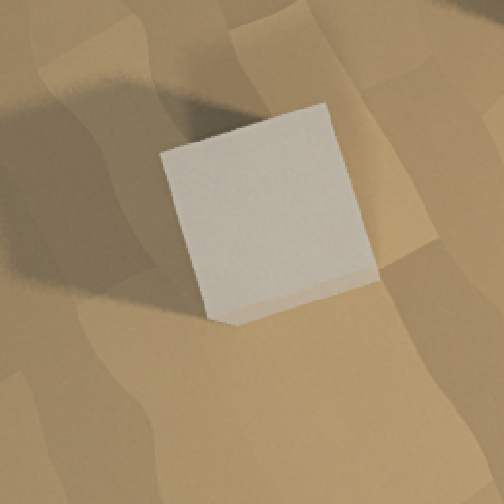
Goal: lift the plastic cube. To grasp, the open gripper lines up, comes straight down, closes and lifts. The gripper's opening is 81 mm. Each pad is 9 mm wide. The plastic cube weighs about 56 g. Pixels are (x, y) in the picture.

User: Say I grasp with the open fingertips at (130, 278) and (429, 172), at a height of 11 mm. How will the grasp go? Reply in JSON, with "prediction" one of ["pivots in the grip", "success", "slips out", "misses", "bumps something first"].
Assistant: {"prediction": "success"}
